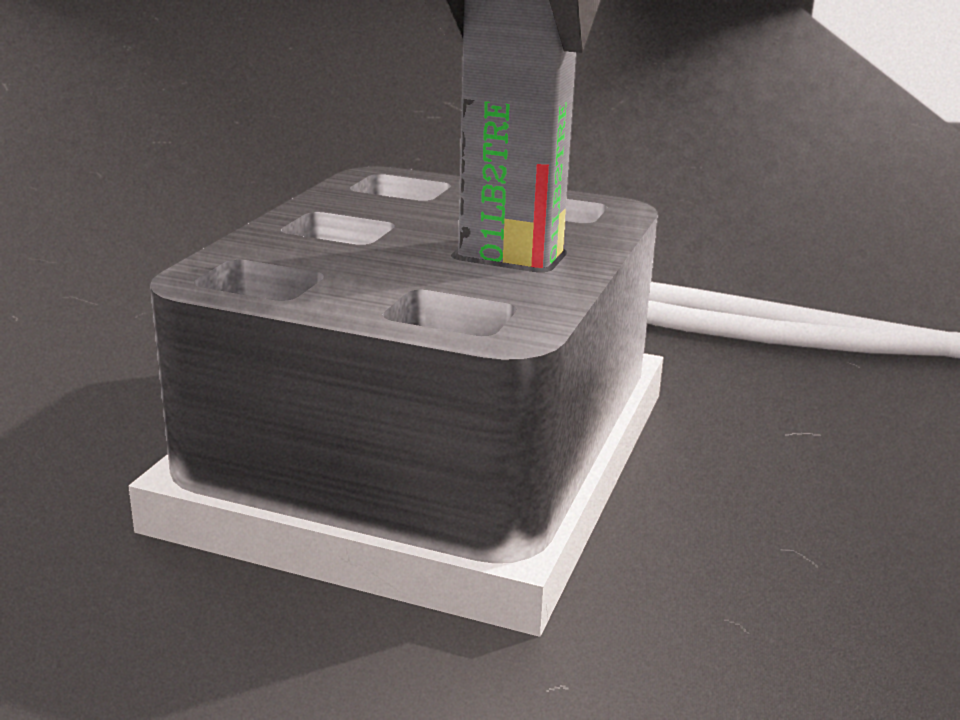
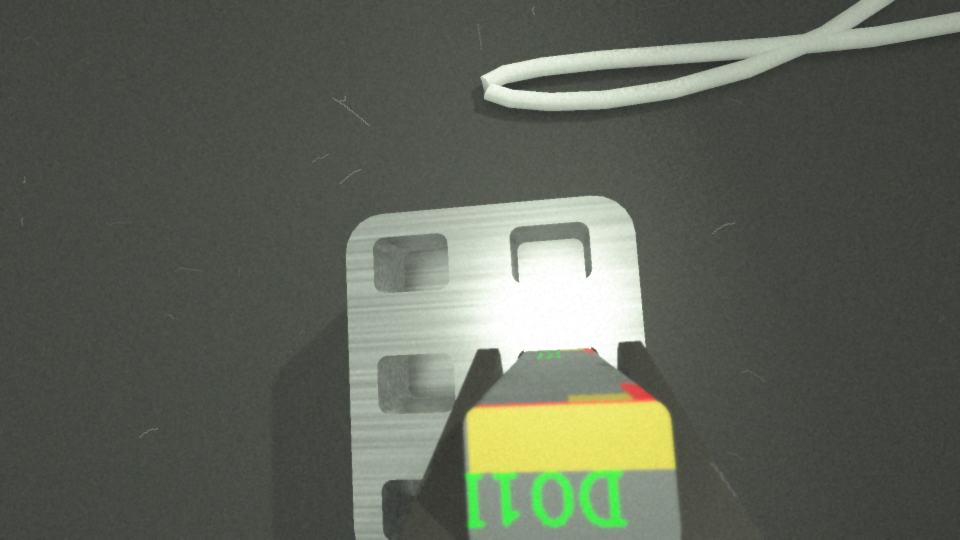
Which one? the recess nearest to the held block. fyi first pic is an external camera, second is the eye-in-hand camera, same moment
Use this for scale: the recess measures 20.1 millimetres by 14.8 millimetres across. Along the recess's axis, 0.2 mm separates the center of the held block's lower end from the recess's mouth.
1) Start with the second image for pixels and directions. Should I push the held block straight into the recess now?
Yes. It's lined up and straight, so push it straight in.
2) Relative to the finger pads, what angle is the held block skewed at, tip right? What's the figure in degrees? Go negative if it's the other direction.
-0.2
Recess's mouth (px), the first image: (509, 253)
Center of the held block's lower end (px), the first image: (510, 251)
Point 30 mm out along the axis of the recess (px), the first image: (516, 95)
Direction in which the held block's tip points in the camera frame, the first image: [-0.03, 0.90, 0.43]
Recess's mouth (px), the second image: (559, 377)
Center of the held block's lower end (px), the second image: (559, 375)
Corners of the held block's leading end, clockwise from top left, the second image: (521, 351), (594, 347), (598, 399), (524, 402)
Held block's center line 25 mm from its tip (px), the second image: (560, 388)
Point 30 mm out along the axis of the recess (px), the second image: (560, 396)
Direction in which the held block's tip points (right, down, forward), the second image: [0.13, 0.10, 0.99]
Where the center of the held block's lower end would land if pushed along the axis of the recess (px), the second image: (559, 374)
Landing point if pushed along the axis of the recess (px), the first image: (510, 252)
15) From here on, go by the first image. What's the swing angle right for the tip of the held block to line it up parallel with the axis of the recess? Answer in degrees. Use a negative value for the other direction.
0.2
